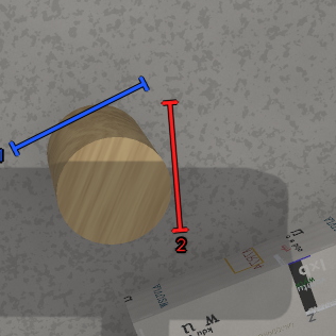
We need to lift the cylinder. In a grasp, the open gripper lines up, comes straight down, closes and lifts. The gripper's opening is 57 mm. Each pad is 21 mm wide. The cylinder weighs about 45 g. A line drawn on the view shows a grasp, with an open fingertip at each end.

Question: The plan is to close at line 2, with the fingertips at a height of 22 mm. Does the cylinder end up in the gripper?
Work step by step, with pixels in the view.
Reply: Open fingertips: (169, 102) and (180, 230)
Way in: clear.
The fingers overlap it by 27 mm from their tips.
They only catch its edge, so the first finger pushes it aside.
Answer: No.
